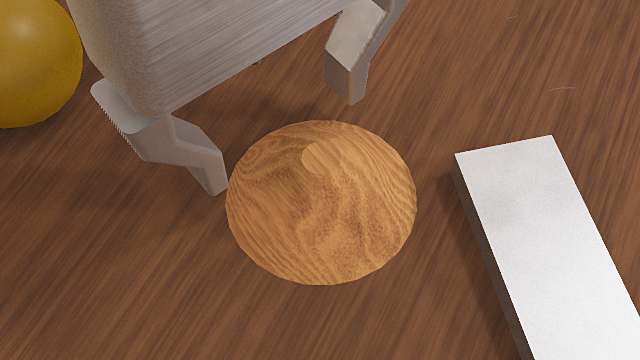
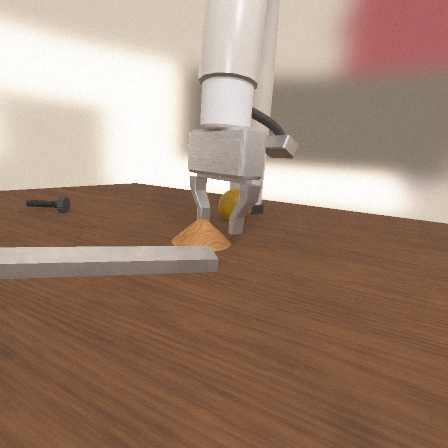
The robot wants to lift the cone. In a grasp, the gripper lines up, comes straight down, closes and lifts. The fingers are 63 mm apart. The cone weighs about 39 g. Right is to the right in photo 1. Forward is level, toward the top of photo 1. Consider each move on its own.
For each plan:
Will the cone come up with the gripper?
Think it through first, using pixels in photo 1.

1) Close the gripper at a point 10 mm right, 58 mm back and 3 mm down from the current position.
Open fingertips: (232, 307) and (361, 212)
Their height above the table: 15 mm
Way in: a finger hits the cone at (349, 183).
Answer: No

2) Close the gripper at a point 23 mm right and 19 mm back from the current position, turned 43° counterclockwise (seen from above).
Open fingertips: (322, 234) and (343, 106)
Their height above the table: 19 mm
Way in: clear.
The fingers overlap it by 12 mm from their tips.
They meet a corner or a slope.
That's too steep for friction to hold.
Answer: No
